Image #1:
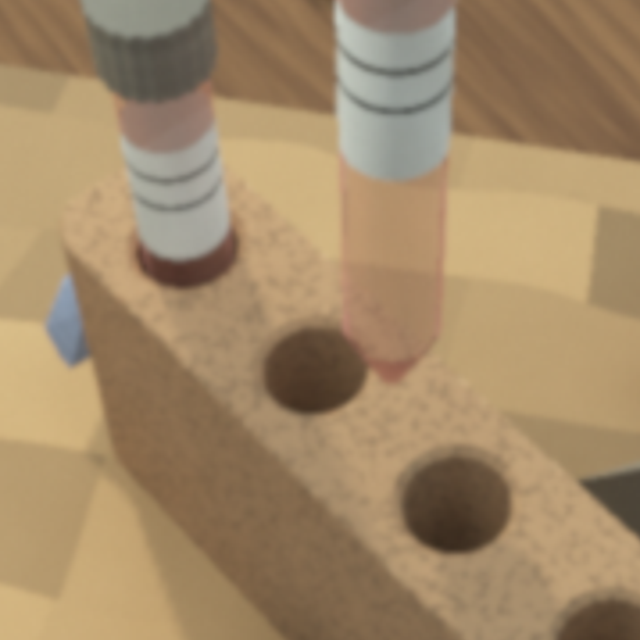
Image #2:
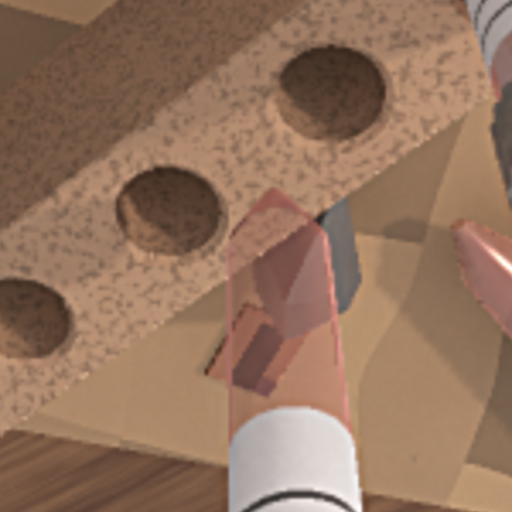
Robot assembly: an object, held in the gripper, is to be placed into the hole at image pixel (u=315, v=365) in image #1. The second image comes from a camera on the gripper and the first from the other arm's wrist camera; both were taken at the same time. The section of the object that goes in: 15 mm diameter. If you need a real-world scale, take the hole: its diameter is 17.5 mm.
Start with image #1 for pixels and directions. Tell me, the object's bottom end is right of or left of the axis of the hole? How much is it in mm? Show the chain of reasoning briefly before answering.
Leading end at (391, 375), hole at (315, 365)
Gap along the axis ≈ 9.2 mm
Pushed straight in, it lands at (393, 407)
Its miss has a component of 74.8 px right
Scale that way ≈ 6.19 px/mm
Offset = 74.8 / 6.19 = 12.1 mm
=> 12.1 mm right

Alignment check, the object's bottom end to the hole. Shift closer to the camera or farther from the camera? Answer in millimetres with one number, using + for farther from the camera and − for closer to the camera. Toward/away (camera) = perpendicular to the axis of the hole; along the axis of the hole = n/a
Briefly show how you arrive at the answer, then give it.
Image #1: leading end at (391, 375), hole at (315, 365)
Image #2: leading end at (274, 197), hole at (330, 98)
Let g be the gap along the axis, d the offset away from image #1's camera, and s the offset to the right in image #1
s ≈ 12.1 mm
In image #1 it looks -3.0 mm out along the axis: 0.57 g + 0.82 d - 0.03 s = -3.0
In image #2 it looks -9.8 mm across the axis (right is positive): 1.0 d - 0.03 s = -9.8
Solving: g = 8.9 mm, d = -9.4 mm
=> 9.4

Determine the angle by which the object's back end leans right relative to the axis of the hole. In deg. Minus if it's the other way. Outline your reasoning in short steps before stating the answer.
Leading end at (391, 375)
50 mm back along its center line: (394, 160)
If it were straight, that would be at (384, 172)
The difference has a component of 11.2 px right
At about 7.23 px/mm, that's 11.2 / 7.23 = 1.5 mm
Its back end leans asin(1.5 / 50) = 2° that way, so its leading end points left
=> 2

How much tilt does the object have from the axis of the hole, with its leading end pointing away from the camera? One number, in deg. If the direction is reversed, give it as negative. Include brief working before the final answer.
Leading end at (391, 375)
50 mm back along its center line: (394, 160)
If it were straight, that would be at (384, 172)
The difference has a component of 11.3 px farther from the camera
At about 5.48 px/mm, that's 11.3 / 5.48 = 2.1 mm
Its back end leans asin(2.1 / 50) = 2° that way, so its leading end points closer to the camera
=> -2
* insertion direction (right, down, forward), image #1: [-0.07, 0.68, 0.73]
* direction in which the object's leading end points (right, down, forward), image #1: [-0.09, 0.71, 0.70]
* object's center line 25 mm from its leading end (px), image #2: (281, 300)
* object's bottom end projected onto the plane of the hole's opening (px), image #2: (274, 167)

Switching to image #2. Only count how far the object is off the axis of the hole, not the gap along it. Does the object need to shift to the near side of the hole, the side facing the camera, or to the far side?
near
